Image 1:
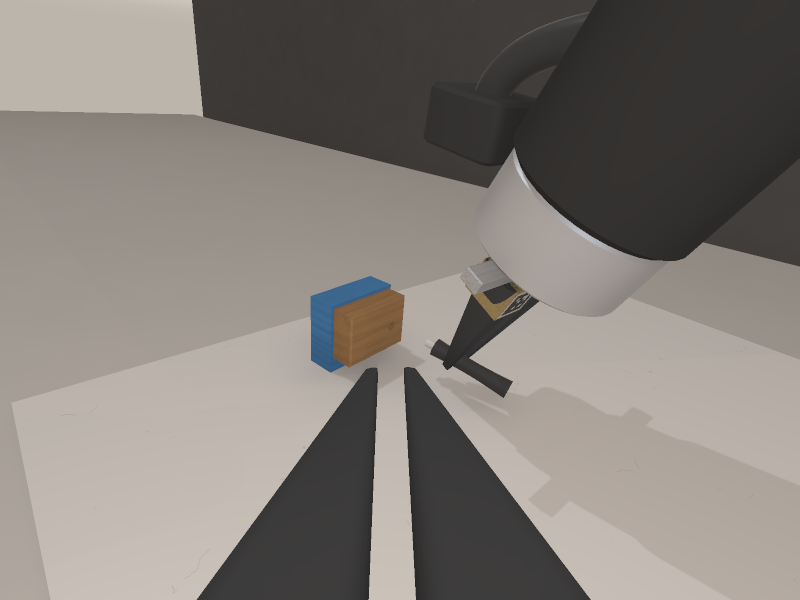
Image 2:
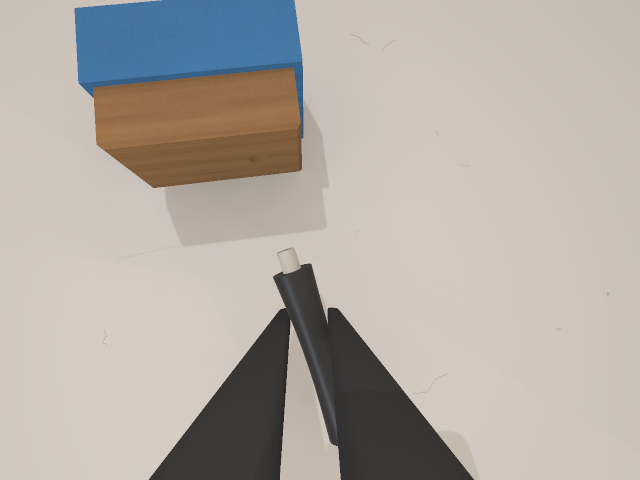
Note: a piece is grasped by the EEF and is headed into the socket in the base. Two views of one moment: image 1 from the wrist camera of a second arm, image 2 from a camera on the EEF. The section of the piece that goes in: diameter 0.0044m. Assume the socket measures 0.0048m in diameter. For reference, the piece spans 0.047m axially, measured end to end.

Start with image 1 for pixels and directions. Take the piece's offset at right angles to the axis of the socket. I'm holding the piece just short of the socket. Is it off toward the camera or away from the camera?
It's off away from the camera.
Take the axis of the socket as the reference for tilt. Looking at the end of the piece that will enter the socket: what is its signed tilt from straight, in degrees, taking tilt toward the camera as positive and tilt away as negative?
17.2°
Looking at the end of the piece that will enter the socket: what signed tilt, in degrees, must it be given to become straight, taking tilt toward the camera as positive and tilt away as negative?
-17.2°
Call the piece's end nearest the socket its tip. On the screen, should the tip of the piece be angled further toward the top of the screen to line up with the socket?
No
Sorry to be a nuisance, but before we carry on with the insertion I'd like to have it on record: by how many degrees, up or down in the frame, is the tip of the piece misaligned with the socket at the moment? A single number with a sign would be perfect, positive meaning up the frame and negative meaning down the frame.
+4.2°
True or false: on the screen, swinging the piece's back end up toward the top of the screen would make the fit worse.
False
